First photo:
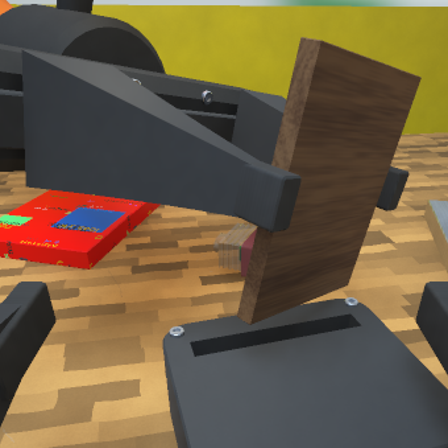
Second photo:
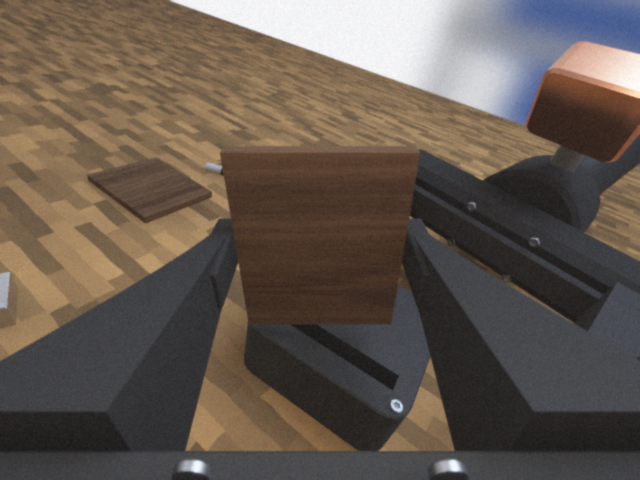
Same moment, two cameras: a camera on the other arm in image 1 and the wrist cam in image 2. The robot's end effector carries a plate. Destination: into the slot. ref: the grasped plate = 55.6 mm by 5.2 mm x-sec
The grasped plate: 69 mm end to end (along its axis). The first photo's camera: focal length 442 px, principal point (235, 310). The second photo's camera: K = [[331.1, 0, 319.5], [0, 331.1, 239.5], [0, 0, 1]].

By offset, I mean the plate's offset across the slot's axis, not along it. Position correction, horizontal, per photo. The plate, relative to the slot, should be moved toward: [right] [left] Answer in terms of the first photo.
Left
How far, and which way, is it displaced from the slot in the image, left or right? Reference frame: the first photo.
6 mm right
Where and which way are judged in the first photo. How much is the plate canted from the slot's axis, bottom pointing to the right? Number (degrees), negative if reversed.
-10
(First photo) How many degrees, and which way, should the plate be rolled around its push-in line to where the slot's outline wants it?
30° clockwise.
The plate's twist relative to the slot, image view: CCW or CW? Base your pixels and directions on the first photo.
CCW
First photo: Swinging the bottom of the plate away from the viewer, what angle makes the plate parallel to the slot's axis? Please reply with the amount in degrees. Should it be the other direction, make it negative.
+7
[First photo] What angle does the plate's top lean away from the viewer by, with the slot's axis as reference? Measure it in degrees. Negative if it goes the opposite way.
+7
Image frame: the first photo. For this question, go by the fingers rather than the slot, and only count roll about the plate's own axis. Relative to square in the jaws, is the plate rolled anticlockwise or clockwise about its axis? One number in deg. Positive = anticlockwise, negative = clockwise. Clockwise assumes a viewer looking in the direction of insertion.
0
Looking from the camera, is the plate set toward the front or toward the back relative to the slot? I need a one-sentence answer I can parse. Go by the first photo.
It is set toward the back.
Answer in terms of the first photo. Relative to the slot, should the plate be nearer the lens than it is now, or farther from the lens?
Nearer
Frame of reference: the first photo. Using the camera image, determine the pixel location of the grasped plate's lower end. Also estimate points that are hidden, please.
(299, 299)
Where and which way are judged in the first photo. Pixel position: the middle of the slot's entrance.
(278, 333)
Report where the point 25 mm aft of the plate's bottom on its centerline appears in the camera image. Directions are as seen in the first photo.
(321, 226)
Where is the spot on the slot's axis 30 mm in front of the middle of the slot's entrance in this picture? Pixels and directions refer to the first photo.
(283, 251)
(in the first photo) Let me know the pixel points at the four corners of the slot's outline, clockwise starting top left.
(189, 342), (350, 313), (361, 325), (194, 356)
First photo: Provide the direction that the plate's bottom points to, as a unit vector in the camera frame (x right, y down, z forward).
[-0.20, 0.86, 0.47]
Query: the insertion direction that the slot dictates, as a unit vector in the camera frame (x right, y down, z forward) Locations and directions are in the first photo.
[0.00, 0.83, 0.56]
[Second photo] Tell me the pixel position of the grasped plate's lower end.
(319, 319)
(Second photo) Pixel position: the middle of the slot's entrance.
(332, 342)
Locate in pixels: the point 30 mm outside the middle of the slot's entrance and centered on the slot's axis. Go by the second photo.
(350, 293)
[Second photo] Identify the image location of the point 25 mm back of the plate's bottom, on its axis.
(319, 270)
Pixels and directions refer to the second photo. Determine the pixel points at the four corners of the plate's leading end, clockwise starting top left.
(251, 314), (388, 314), (391, 324), (248, 324)
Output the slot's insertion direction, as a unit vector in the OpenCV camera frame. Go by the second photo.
[-0.20, 0.78, 0.60]
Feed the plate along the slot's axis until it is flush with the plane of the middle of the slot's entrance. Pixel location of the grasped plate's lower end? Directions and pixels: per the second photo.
(314, 336)
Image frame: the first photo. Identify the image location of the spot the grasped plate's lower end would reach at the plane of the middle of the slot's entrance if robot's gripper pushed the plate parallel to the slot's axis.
(296, 326)
